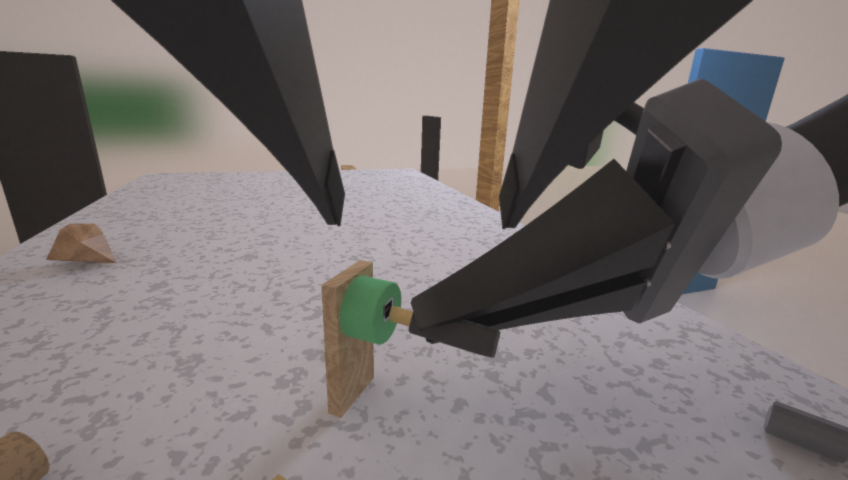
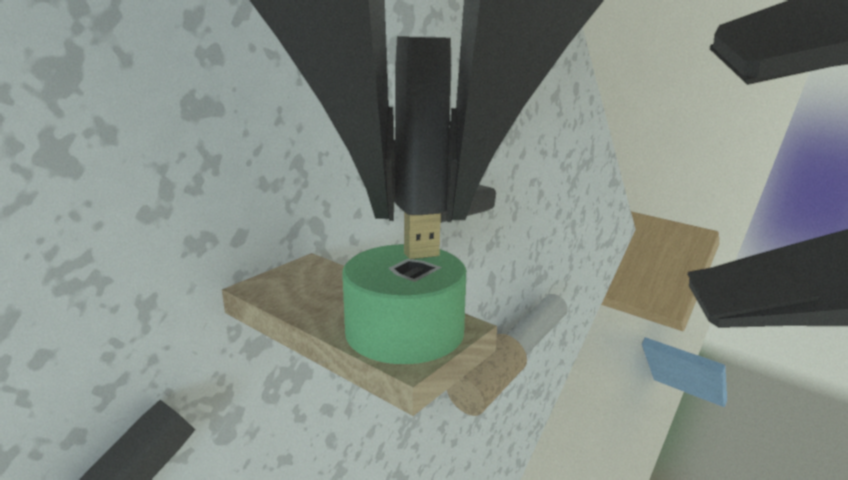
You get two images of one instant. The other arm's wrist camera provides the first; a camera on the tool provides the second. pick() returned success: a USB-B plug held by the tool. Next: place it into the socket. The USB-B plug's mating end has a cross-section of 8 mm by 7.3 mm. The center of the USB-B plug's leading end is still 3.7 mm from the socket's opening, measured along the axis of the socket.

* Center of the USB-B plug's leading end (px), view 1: [392, 313]
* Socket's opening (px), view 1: [388, 309]
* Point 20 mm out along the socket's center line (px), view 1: [425, 318]
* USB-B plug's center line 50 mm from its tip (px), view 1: [491, 342]
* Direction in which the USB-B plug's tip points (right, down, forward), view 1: [-0.91, -0.19, 0.37]
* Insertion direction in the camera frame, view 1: [-0.93, -0.15, 0.34]
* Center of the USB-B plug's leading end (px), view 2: [419, 253]
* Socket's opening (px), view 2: [413, 269]
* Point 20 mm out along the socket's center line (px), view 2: [413, 194]
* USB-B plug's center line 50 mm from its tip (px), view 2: [423, 47]
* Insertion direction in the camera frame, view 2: [-0.01, 0.92, 0.39]
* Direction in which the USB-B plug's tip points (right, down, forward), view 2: [-0.02, 0.94, 0.33]
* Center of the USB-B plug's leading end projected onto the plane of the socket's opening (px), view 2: [419, 266]
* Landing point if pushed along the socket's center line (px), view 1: [386, 311]
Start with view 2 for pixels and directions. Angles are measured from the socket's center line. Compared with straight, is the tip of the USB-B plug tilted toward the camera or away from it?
The tip is tilted 3° toward the camera.
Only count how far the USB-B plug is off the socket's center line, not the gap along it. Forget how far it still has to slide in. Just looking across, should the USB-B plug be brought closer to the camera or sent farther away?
closer
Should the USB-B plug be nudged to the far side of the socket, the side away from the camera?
No
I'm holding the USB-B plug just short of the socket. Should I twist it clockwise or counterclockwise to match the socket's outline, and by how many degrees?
Counterclockwise, 31 degrees.
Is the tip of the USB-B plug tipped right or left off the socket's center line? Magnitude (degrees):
Left, 1°
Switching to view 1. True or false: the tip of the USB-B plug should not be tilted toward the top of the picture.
True
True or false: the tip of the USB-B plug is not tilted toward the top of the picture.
False
